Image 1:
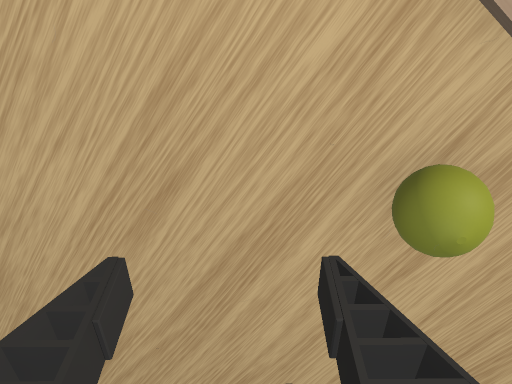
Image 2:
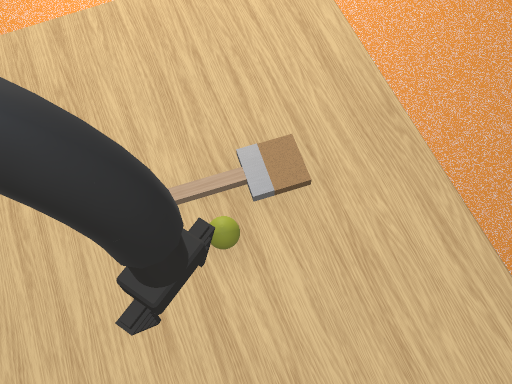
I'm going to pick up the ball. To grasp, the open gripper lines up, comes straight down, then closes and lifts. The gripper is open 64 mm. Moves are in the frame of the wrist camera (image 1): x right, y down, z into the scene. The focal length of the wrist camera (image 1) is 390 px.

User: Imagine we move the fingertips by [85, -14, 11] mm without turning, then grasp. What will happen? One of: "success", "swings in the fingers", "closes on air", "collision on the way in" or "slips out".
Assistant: slips out
